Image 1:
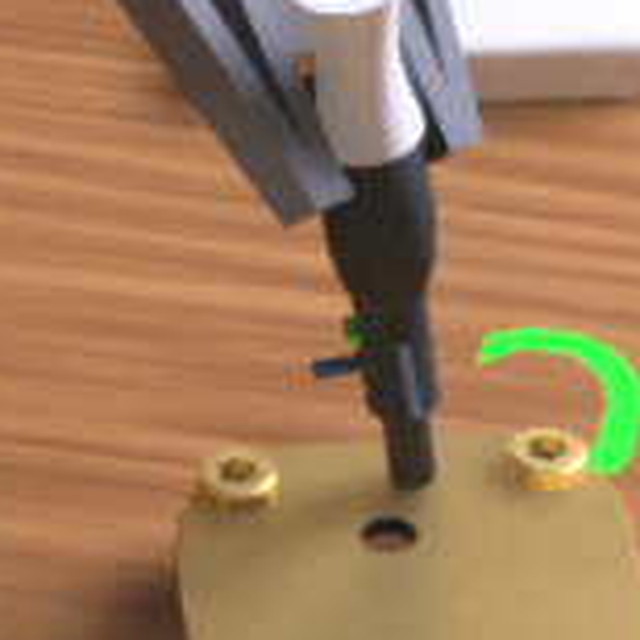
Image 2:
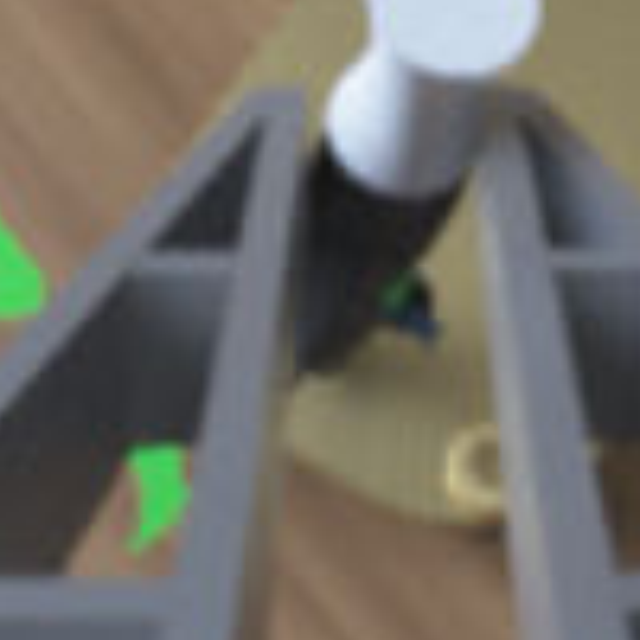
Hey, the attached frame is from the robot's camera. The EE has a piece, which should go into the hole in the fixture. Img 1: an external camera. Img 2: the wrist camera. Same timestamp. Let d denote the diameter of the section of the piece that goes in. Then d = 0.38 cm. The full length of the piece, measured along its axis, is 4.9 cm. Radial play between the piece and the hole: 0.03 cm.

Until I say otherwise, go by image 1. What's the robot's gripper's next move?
Tilt the piece's back end 6.2° right and 6.7° away from the camera, pivoting on its tip. Move the piece 2 mm left and 6 mm towards the camera. Then slide it straight in.
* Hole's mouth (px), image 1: [388, 534]
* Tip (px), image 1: [413, 475]
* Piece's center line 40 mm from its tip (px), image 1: [359, 78]
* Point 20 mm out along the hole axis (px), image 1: [391, 324]
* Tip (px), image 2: [321, 350]
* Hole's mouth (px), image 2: [402, 300]
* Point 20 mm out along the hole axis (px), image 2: [403, 186]
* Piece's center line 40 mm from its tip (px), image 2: [421, 83]
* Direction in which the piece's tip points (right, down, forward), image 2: [-0.18, 0.55, 0.81]
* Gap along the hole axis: 1 mm
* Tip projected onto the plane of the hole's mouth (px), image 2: [322, 354]
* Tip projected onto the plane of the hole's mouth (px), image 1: [412, 484]
